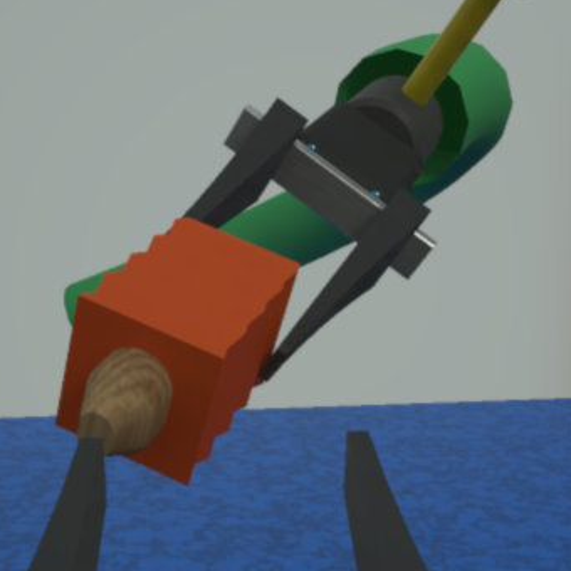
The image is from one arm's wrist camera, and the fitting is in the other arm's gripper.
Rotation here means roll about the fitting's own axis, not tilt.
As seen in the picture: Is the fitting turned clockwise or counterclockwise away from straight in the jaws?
Counterclockwise
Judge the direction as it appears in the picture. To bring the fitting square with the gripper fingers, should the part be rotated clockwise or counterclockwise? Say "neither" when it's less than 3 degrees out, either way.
Clockwise
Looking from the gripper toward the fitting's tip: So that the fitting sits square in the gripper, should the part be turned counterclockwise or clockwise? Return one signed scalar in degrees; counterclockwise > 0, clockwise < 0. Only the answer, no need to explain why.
16
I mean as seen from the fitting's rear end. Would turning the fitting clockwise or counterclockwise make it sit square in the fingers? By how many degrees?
Counterclockwise, 16 degrees
